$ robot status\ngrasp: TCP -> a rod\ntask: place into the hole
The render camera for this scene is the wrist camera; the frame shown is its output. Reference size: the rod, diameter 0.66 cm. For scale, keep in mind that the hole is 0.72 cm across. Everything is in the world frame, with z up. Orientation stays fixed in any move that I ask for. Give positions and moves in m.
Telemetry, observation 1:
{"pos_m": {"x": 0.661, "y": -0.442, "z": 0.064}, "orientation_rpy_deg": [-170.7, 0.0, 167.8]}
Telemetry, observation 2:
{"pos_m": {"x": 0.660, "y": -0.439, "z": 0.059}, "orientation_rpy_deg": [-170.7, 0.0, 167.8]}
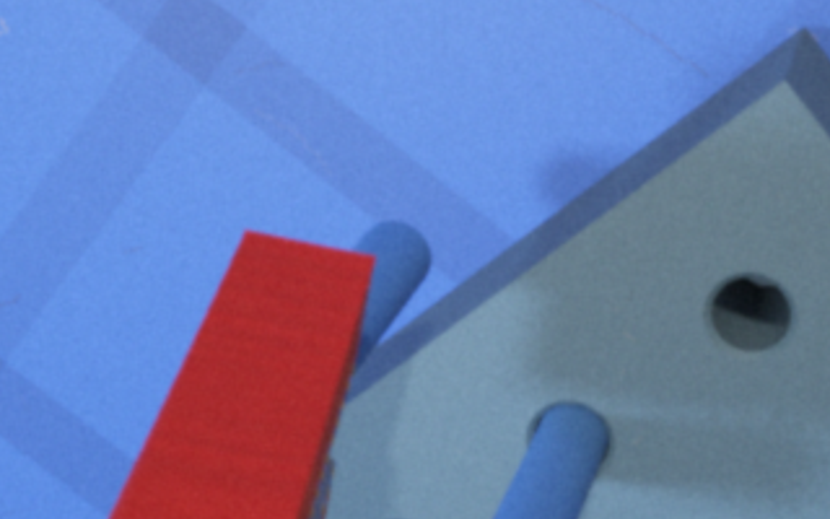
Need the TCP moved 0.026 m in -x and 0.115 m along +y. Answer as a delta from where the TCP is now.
{"x": -0.026, "y": 0.115, "z": 0.000}
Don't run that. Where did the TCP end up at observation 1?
{"x": 0.661, "y": -0.442, "z": 0.064}
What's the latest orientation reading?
[-170.7, 0.0, 167.8]
